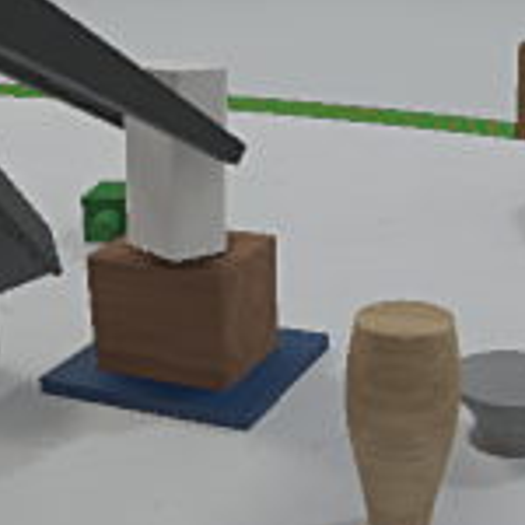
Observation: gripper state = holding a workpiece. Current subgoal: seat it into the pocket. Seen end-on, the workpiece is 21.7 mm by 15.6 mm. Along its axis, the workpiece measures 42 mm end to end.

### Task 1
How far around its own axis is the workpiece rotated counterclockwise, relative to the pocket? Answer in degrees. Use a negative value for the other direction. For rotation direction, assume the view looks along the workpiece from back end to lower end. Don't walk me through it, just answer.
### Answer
-26
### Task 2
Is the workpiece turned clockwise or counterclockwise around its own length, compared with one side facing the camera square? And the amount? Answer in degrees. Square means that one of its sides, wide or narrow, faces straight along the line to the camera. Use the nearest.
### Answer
counterclockwise, 34 degrees
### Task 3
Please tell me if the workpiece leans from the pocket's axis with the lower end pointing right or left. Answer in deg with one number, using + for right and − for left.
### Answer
-2
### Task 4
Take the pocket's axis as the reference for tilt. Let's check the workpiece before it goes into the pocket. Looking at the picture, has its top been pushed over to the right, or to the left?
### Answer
Right
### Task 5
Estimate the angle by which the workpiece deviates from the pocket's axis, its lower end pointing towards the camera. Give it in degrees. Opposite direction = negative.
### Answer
2
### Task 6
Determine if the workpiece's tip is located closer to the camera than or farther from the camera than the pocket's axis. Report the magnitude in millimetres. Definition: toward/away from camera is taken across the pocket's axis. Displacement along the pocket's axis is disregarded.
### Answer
Can't tell exactly from this view: somewhere between 15.0 mm closer and 2.0 mm closer. A closer look or another angle would help.
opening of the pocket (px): (181, 245)
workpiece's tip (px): (176, 245)
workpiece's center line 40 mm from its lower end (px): (175, 75)
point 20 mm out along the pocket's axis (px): (178, 166)
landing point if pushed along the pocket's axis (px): (177, 260)
